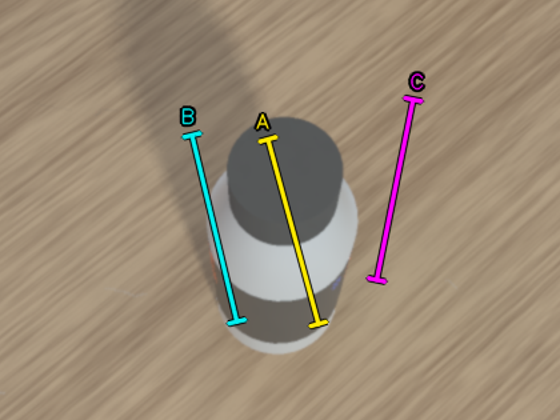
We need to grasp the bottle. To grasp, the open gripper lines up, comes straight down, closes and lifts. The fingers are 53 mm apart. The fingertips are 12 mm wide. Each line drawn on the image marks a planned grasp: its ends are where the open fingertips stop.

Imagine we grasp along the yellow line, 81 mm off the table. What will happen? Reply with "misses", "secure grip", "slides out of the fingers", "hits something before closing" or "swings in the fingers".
secure grip
